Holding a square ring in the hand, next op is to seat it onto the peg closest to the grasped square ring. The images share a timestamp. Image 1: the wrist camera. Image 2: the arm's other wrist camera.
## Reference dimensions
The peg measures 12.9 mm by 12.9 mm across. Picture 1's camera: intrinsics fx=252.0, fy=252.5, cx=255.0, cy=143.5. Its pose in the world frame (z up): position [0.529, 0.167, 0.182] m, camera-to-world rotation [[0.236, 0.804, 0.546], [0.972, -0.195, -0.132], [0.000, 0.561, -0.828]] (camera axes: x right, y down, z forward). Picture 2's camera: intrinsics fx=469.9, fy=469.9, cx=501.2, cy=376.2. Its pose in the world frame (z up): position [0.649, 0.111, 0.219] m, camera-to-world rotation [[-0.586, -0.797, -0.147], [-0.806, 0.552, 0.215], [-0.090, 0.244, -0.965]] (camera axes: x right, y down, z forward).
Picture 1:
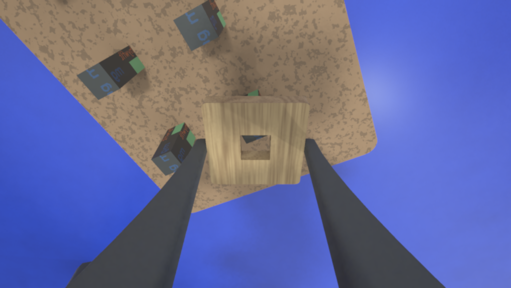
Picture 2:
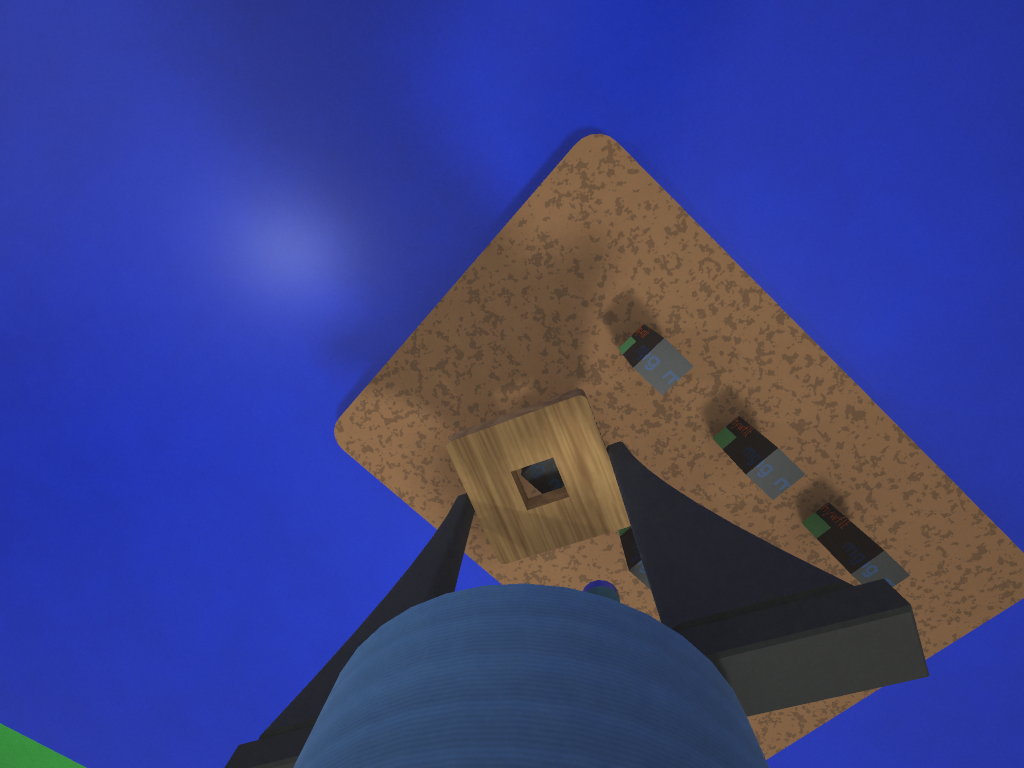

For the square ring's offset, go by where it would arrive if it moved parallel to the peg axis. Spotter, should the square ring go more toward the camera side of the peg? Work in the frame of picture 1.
Yes
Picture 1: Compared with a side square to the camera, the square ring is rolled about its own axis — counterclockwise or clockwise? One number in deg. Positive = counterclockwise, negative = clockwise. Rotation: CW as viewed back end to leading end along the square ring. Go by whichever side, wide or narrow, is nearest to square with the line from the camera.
0.0
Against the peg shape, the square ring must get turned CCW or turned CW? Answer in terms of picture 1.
CCW
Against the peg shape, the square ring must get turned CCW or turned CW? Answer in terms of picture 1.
CCW
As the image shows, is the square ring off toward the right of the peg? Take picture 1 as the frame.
Yes
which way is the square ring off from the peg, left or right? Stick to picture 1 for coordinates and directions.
right
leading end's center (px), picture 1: (255, 139)
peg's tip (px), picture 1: (252, 129)
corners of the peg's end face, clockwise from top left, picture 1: (234, 124), (258, 114), (269, 134), (246, 143)
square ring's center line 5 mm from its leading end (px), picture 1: (255, 144)
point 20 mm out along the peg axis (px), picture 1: (251, 153)
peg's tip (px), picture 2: (548, 475)
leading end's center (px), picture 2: (540, 473)
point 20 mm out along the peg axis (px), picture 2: (548, 505)
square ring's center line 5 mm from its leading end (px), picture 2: (540, 480)
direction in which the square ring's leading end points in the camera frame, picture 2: [0.09, -0.24, 0.97]
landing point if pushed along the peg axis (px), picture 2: (540, 468)
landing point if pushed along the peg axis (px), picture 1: (255, 134)
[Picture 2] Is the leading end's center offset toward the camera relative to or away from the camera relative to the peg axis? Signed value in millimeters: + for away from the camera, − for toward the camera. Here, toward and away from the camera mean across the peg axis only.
-2.3
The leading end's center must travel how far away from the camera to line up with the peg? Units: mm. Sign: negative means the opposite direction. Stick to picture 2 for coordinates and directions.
2.3
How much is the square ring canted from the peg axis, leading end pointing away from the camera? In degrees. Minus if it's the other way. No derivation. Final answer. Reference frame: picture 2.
0.0
